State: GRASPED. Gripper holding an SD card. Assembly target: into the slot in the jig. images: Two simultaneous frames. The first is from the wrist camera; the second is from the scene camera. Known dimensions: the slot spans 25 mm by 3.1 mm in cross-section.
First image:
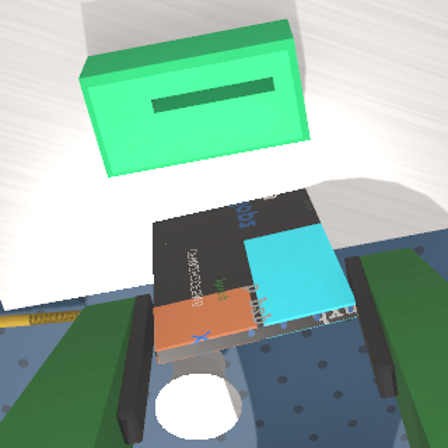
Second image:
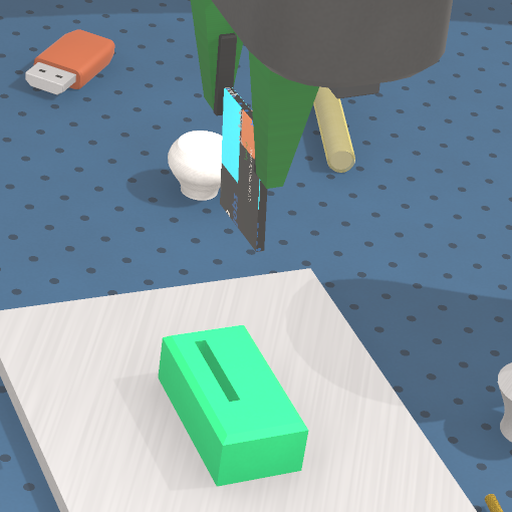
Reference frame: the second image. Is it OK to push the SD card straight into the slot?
No. Tilt the SD card's back end 5° to the right and 3° nearer to the camera, pivoting on its leading end. Move the SD card 1.2 mm to the left and 2.7 mm nearer to the camera. Then guide it straight in.
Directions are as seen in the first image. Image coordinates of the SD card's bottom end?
(230, 210)
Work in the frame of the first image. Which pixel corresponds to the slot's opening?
(213, 95)
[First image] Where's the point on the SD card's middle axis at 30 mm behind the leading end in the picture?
(255, 324)
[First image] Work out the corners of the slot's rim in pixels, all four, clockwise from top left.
(150, 99), (272, 76), (275, 90), (154, 113)
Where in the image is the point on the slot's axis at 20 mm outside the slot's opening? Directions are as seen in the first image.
(213, 137)
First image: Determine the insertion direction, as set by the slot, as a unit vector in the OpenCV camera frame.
[-0.07, -0.41, 0.91]
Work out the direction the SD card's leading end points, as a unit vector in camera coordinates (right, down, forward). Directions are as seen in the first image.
[-0.14, -0.35, 0.93]
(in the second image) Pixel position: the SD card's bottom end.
(241, 227)
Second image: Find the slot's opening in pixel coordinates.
(217, 370)
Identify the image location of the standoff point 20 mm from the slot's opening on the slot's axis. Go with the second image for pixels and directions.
(225, 307)
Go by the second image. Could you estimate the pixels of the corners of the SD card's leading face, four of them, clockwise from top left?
(219, 204), (227, 203), (264, 251), (256, 252)
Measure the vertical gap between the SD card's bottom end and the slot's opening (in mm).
42.6 mm
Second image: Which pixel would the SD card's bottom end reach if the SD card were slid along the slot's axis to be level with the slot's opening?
(222, 364)
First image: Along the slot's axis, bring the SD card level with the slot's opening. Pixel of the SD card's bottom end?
(224, 103)
